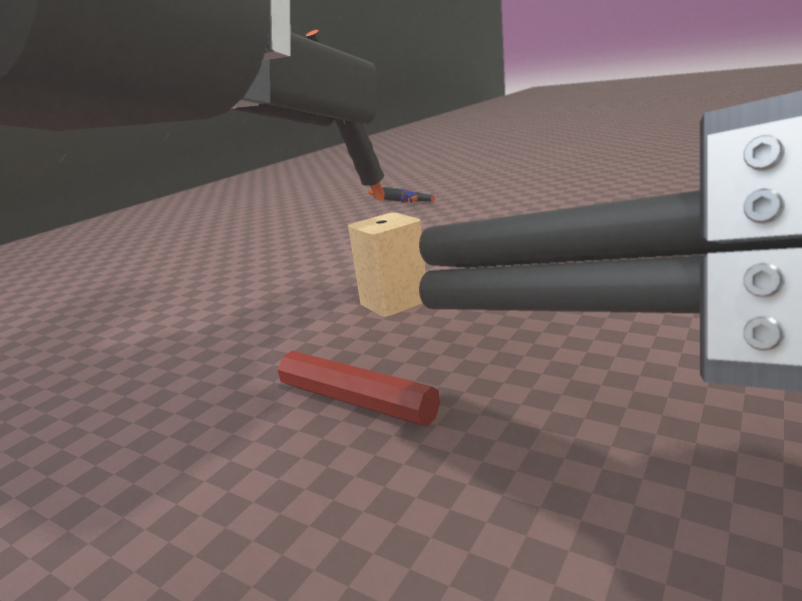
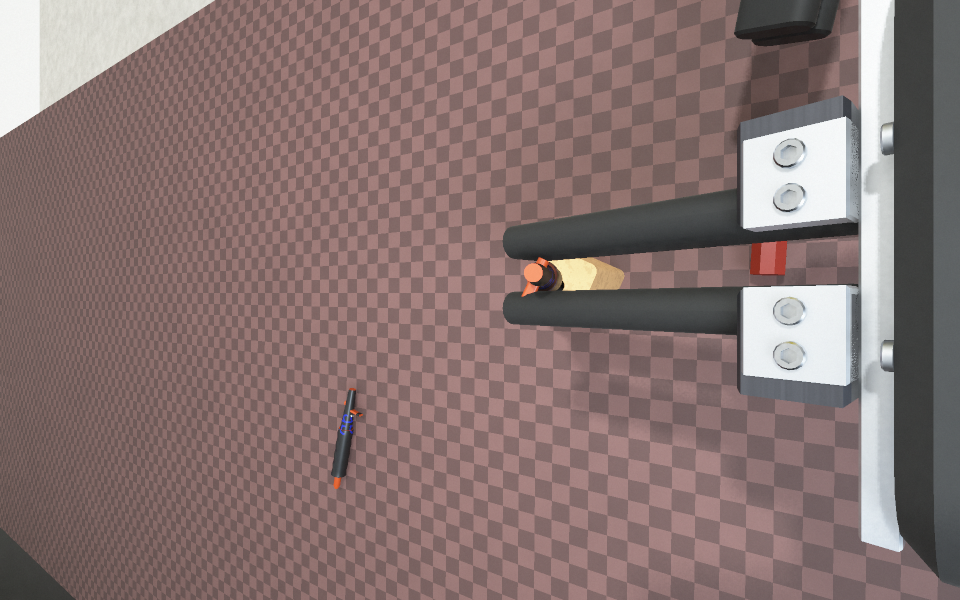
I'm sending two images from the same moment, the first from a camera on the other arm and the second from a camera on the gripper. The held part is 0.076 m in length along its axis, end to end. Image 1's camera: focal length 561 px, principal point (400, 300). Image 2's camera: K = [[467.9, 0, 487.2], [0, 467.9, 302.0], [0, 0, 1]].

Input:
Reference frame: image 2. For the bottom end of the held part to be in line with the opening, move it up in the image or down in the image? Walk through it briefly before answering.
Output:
Tip at (550, 279), opening at (558, 285)
Gap along the axis ≈ 11.1 mm
Pushed straight in, it lands at (560, 280)
Its miss has a component of 4.9 px up in the image
Scale that way ≈ 2.22 px/mm
Offset = 4.9 / 2.22 = 2.2 mm
So: down

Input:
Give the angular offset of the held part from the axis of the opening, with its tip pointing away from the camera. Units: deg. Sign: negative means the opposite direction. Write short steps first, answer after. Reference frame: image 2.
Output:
Tip at (550, 279)
50 mm back along its center line: (541, 276)
If it were straight, that would be at (487, 273)
The difference has a component of 48.3 px towards the camera
At about 2.62 px/mm, that's 48.3 / 2.62 = 18.4 mm
Its tail end leans asin(18.4 / 50) = 22° that way, so its tip points away from the camera
So: 22

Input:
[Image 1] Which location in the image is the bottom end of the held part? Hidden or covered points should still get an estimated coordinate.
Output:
(381, 199)

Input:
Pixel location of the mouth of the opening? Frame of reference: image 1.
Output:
(381, 222)

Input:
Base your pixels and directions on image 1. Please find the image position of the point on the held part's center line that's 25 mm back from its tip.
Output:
(361, 152)

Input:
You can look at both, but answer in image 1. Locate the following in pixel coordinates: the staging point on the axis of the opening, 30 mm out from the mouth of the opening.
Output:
(373, 157)

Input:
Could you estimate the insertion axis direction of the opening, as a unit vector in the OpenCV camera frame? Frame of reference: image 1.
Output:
[0.12, 0.91, 0.39]

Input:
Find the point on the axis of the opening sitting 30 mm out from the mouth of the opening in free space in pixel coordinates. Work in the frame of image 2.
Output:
(527, 283)

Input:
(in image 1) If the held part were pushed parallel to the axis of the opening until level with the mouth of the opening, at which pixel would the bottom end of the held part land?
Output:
(384, 222)
